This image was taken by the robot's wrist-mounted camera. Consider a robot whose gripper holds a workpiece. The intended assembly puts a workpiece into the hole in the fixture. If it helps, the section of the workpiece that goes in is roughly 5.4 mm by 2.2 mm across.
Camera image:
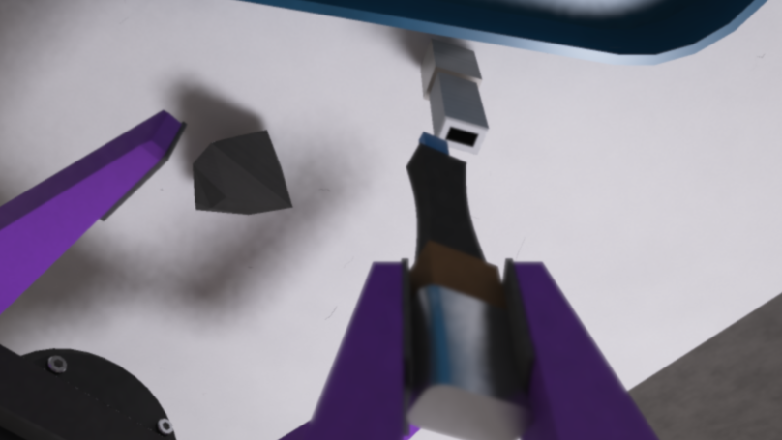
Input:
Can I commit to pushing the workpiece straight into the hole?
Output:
Not yet. Twist the workpiece 9° counterclockwise, as seen from its rear end. Shift the workpiece 6 mm right and 6 mm away from the camera. Then guide it straight in.

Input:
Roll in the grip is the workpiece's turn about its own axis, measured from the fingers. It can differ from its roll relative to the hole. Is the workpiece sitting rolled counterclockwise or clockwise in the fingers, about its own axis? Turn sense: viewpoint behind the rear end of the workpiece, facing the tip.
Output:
Clockwise

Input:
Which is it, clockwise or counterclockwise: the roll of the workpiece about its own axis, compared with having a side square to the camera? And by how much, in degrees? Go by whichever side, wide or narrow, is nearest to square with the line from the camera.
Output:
35° clockwise

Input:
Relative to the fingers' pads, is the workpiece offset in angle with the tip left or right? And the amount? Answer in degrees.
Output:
1° left
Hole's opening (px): (461,136)
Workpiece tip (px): (432,140)
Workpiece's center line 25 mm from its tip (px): (442,212)
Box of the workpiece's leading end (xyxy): [418, 130, 447, 149]
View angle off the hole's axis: 29°
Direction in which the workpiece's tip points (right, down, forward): [-0.02, -0.61, 0.80]
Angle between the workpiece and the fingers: 1°
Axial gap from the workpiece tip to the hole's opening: 11 mm
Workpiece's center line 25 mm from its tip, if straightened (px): (441,212)
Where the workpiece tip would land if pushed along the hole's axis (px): (429,116)
